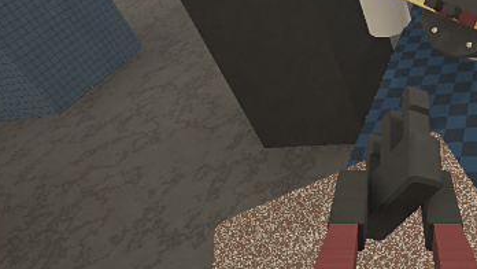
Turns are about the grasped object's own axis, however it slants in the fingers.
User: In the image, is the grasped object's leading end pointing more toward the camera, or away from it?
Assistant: Away
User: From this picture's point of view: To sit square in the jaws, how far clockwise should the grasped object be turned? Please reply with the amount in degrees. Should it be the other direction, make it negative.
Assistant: -25
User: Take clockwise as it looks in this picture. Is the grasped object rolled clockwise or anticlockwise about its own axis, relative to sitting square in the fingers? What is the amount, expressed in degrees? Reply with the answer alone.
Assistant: Clockwise, 25°
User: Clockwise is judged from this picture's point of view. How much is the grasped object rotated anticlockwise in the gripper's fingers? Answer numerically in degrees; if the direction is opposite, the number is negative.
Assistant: -25
